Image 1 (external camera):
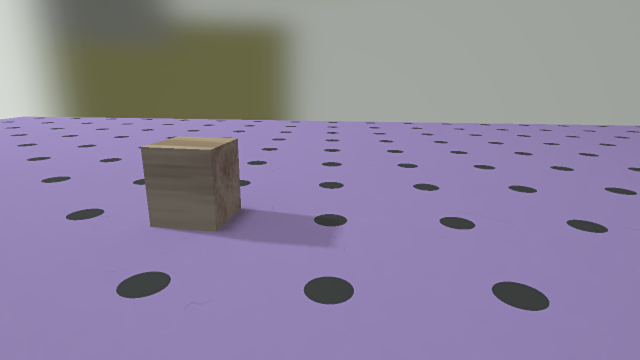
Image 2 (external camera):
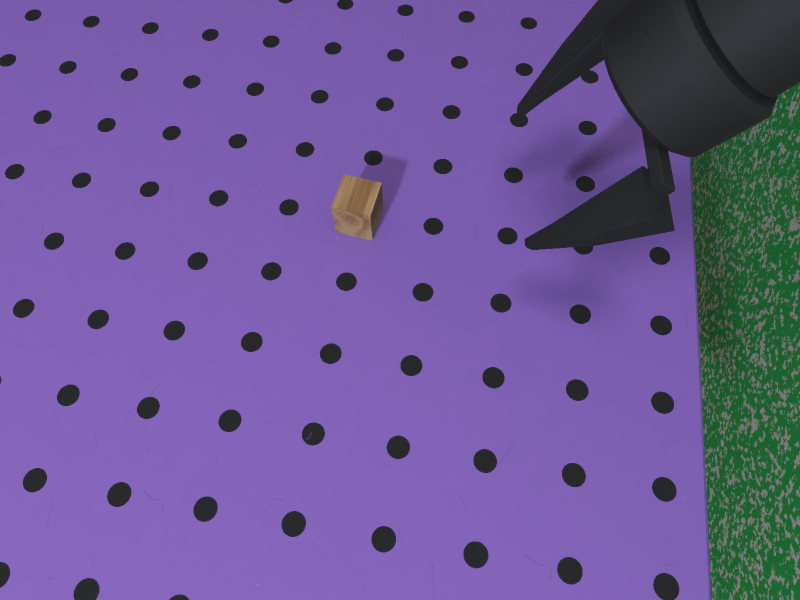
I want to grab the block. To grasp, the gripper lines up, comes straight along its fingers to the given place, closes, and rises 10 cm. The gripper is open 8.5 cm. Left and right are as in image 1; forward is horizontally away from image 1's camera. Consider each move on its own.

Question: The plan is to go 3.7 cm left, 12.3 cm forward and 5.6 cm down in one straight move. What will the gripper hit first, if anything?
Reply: The block

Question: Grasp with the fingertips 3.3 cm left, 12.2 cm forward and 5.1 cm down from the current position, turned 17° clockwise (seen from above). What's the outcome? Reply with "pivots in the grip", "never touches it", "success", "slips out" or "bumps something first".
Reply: bumps something first

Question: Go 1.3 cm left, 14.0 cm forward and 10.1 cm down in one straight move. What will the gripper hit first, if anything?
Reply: The table

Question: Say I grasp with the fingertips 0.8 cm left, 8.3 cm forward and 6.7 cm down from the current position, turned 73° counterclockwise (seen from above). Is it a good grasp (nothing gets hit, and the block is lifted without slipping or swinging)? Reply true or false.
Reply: true

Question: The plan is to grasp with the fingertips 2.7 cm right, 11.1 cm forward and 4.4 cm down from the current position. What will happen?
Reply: It slips out of the fingers as they lift.

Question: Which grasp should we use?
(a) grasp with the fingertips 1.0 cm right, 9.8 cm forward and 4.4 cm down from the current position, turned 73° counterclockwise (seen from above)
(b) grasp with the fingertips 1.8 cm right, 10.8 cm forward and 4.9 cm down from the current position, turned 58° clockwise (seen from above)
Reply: (a)

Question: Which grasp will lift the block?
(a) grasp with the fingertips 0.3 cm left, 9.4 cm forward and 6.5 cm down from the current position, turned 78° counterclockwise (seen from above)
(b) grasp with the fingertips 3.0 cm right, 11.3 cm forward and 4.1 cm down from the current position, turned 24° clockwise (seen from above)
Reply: (a)

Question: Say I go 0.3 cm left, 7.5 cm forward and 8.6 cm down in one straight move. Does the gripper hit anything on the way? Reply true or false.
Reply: true

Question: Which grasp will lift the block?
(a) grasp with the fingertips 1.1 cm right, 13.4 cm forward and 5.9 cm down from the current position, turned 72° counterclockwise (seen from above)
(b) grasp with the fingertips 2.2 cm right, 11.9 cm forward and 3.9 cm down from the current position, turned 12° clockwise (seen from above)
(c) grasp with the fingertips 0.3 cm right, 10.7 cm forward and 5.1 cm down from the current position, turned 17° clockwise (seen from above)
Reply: (c)

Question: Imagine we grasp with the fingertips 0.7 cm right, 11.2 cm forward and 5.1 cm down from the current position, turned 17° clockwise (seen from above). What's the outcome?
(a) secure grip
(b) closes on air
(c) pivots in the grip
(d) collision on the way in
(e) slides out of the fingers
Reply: a

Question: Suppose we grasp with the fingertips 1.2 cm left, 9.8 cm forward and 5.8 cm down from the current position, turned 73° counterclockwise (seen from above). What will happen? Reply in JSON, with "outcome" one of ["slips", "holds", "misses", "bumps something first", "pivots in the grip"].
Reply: {"outcome": "holds"}
